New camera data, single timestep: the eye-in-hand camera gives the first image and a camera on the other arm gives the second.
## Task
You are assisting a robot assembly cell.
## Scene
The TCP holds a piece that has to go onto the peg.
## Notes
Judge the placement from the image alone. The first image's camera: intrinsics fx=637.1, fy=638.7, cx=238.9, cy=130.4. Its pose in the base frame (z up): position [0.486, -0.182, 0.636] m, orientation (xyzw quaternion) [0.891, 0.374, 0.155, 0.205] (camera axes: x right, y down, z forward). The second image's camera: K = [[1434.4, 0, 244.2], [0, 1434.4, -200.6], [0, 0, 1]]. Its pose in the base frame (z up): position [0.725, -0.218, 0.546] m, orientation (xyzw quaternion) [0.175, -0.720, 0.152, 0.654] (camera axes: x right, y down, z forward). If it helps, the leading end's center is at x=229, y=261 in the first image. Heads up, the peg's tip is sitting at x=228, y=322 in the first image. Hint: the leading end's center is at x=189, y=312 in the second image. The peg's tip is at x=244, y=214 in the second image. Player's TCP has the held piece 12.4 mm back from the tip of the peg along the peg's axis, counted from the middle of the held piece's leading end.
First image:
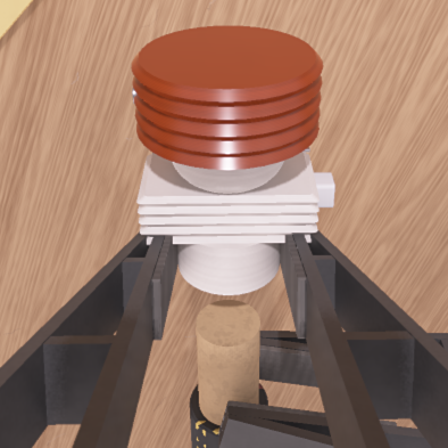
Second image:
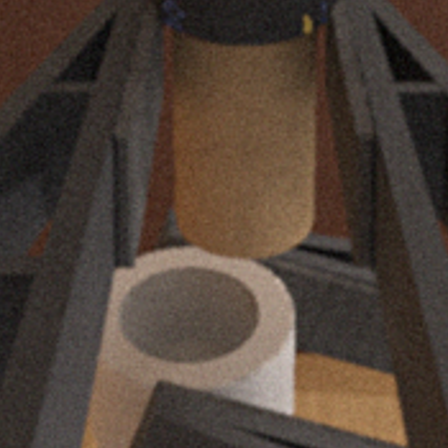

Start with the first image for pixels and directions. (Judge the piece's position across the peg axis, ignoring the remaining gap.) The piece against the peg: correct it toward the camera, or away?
toward the camera

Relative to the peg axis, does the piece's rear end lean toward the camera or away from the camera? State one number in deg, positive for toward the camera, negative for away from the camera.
0

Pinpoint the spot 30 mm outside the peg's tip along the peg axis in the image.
x=227, y=211

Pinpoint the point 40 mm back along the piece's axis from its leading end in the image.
x=227, y=97

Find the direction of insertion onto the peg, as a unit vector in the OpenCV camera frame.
[0.00, 0.89, 0.46]

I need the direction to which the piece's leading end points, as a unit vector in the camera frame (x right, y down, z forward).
[0.00, 0.89, 0.46]

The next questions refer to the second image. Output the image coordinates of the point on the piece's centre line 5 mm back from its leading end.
x=189, y=350

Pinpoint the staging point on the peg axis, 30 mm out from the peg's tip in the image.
x=244, y=437

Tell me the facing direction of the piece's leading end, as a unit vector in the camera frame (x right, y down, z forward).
[0.00, -0.94, -0.35]

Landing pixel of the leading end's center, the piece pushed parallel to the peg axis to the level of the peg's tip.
x=187, y=217

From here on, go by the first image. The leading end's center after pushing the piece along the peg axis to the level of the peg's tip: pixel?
x=229, y=303

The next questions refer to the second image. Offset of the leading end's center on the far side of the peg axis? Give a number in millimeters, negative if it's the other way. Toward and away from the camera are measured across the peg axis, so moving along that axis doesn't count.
-0.2
